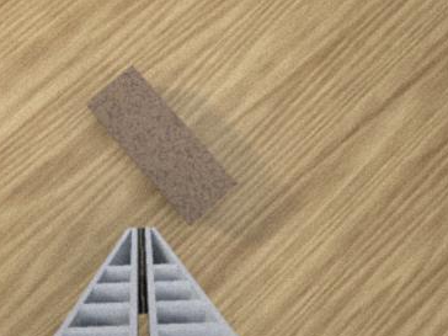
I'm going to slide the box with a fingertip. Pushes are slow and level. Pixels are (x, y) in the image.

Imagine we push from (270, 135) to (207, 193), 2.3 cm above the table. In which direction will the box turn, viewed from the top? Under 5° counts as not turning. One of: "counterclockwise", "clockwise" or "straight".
clockwise
